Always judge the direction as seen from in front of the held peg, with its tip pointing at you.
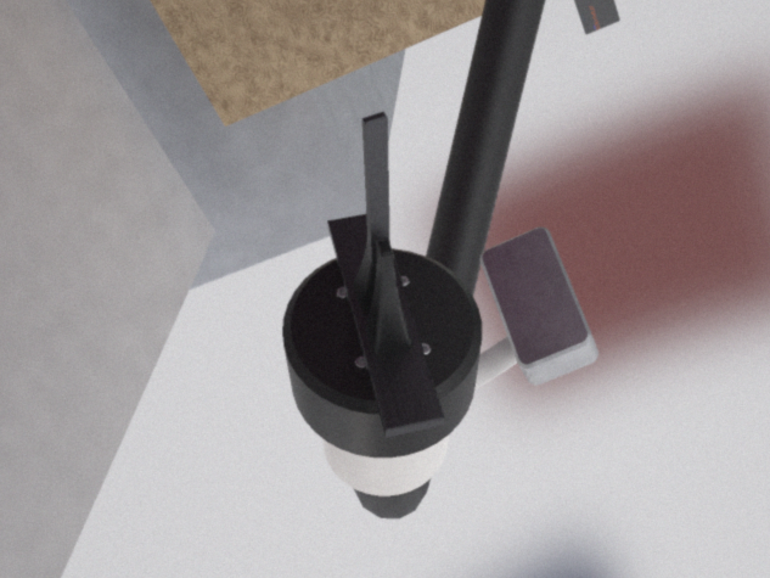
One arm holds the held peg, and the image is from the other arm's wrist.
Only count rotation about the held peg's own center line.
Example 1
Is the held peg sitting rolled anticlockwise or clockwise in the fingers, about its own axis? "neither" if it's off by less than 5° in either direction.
anticlockwise
